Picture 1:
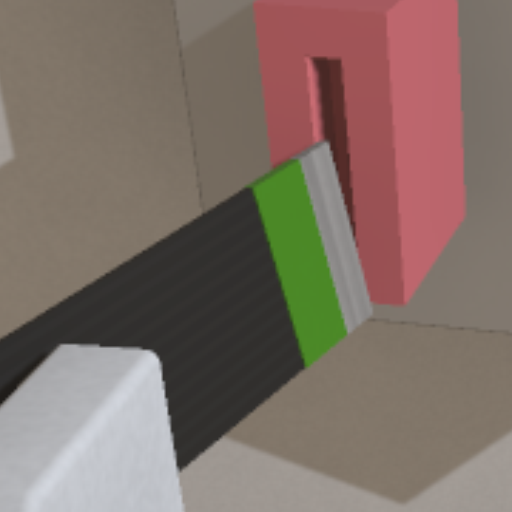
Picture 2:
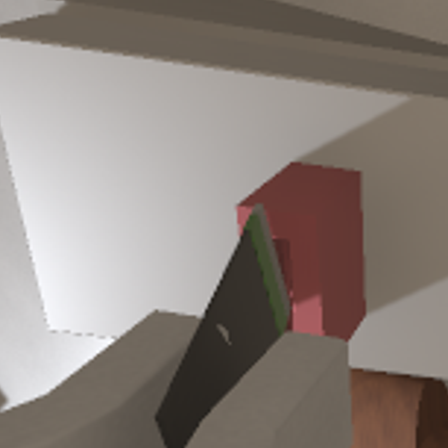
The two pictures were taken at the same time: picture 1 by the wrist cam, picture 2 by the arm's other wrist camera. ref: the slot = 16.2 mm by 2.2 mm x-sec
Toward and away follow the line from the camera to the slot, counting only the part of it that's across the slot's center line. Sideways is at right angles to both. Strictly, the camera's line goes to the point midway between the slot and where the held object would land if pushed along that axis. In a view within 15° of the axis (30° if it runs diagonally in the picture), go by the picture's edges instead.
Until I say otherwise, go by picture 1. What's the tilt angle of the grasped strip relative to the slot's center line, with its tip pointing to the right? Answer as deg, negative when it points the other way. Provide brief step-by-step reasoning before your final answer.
Tip at [346, 229]
20 mm back along its center line: [194, 340]
If it were straight, that would be at [254, 340]
The difference has a component of 65.0 px to the left
At about 13.71 px/mm, that's 65.0 / 13.71 = 4.7 mm
Its back end leans asin(4.7 / 20) = 14° that way, so its tip points to the right
Final answer: 14

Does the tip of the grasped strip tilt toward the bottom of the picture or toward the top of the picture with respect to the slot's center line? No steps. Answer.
up

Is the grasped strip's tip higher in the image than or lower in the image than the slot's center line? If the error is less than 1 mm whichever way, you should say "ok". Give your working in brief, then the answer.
Tip at [346, 229], slot at [332, 162]
Gap along the axis ≈ 0.3 mm
Pushed straight in, it lands at [347, 228]
Its miss has a component of 66.6 px toward the bottom of the picture
Scale that way ≈ 11.87 px/mm
Offset = 66.6 / 11.87 = 5.6 mm
Final answer: lower

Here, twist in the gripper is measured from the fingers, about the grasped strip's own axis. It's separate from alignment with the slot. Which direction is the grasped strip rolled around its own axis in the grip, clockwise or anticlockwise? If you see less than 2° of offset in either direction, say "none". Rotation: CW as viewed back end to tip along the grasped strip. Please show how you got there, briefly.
Across its tip, its midline runs from [323, 141] to [368, 313]
Square in the fingers, that would run from [338, 142] to [354, 311]
So it's rolled about 11° anticlockwise
Final answer: anticlockwise

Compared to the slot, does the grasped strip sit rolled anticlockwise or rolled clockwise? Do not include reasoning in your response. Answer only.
anticlockwise

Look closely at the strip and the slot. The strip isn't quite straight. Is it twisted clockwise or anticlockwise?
anticlockwise

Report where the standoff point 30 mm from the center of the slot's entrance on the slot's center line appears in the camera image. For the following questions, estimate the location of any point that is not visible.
[173, 328]

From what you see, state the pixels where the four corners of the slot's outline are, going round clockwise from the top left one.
[310, 60], [337, 62], [354, 257], [328, 255]

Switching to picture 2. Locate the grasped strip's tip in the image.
[273, 257]

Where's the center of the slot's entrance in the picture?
[283, 295]

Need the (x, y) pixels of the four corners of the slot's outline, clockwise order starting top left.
[270, 239], [286, 241], [295, 347], [279, 345]

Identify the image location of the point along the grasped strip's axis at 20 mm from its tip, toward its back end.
[250, 320]

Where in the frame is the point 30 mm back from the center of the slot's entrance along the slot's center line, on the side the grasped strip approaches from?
[181, 410]

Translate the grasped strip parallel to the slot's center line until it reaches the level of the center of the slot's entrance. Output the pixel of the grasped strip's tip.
[274, 256]
